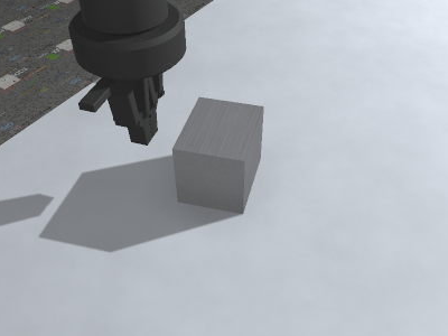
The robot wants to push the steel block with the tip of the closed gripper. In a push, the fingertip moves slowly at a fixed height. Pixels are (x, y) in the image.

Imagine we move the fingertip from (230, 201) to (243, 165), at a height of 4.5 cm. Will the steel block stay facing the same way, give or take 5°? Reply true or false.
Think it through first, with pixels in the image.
In the image, it goes mostly up.
The center of mass is at (220, 154). Projected to the push's height, it's at (220, 140).
The push's line passes right of the center of mass.
Pushing up, right of the center of mass, turns it counterclockwise.
Answer: false
